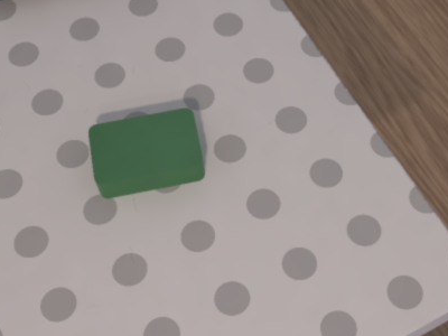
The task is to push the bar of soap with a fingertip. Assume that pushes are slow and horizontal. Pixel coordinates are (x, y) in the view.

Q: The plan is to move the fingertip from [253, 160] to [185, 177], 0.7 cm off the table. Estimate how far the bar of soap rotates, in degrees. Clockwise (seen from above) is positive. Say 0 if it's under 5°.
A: 21
